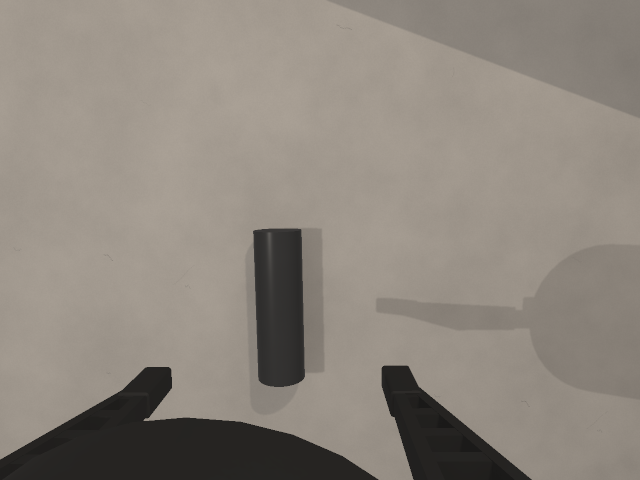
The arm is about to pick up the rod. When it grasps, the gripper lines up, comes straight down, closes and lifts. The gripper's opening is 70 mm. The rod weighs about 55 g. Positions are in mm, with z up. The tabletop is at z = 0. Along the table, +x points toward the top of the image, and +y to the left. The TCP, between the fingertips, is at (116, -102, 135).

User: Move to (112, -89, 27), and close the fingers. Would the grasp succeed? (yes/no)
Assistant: no

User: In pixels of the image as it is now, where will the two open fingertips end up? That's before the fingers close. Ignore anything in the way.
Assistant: (214, 305) and (334, 304)

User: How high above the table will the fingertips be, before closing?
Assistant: 27 mm

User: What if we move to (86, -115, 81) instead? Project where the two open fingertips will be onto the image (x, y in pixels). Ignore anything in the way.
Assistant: (241, 390) and (391, 389)

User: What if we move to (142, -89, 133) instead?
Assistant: (130, 298) and (341, 296)
